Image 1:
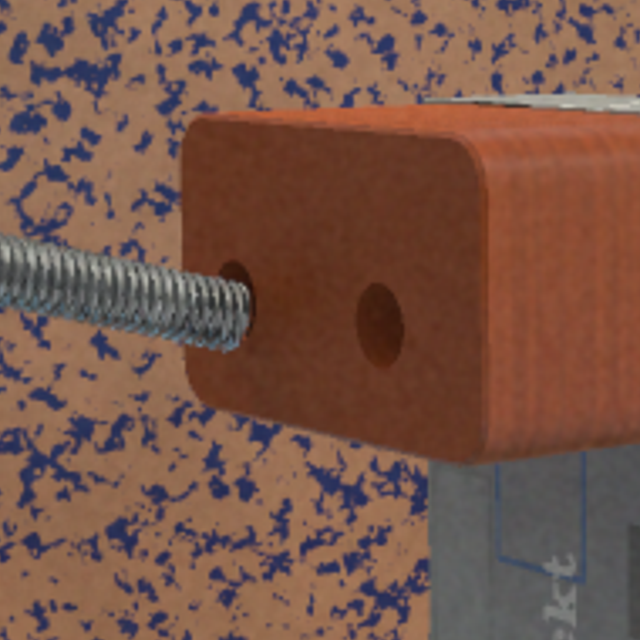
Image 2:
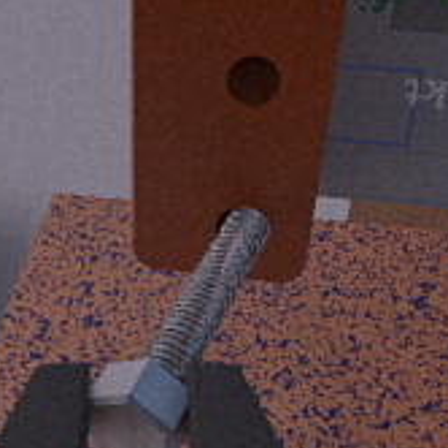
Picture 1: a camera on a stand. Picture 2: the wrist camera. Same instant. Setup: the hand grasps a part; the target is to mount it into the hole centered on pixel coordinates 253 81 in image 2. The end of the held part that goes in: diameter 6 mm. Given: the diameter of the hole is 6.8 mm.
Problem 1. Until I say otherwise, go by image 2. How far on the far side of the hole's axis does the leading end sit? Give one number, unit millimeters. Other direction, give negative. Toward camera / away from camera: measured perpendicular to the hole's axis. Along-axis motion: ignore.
20.8
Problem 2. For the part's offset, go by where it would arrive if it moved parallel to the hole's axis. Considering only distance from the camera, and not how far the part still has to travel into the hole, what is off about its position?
It is too far from the camera
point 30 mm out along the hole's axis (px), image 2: (238, 217)
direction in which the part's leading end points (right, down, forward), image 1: [0.75, 0.18, 0.64]
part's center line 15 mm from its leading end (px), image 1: (74, 285)
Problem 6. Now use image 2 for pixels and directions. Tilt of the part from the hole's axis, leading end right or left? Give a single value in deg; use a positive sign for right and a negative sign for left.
15
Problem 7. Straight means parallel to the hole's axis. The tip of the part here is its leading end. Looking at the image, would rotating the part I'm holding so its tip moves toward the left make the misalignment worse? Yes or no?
No
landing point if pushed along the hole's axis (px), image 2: (249, 221)
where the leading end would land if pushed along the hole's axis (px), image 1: (243, 316)
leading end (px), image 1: (234, 317)
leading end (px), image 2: (248, 224)
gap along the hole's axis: 0.8 mm
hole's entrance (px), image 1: (379, 325)
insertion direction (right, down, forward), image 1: [0.77, -0.07, 0.63]
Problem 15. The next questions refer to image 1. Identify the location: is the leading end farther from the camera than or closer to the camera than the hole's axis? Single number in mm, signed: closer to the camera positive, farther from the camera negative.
-20.7
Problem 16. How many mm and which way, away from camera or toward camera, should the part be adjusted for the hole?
20.7 mm toward the camera.
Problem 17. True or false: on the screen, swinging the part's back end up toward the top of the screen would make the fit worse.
True
